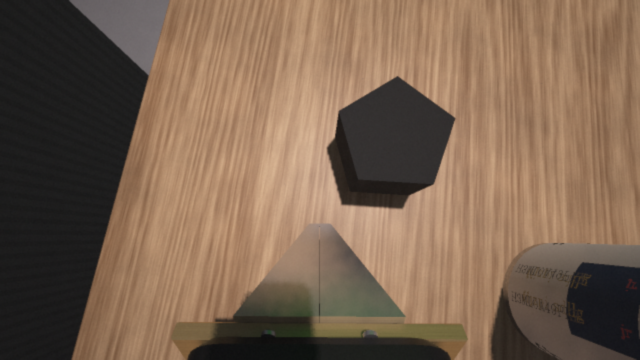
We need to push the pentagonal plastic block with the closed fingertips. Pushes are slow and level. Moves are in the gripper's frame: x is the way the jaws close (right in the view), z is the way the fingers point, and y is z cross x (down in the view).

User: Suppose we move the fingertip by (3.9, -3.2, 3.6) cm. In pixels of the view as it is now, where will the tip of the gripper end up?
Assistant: (389, 140)

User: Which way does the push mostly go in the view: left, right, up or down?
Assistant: up

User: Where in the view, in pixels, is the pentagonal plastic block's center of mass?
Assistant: (387, 144)

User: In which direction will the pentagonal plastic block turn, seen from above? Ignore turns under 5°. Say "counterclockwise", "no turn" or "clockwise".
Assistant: no turn

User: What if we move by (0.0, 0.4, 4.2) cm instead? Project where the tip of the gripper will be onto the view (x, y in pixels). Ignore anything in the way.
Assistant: (320, 183)

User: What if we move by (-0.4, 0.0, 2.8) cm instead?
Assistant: (314, 192)

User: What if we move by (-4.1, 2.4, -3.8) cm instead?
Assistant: (233, 318)
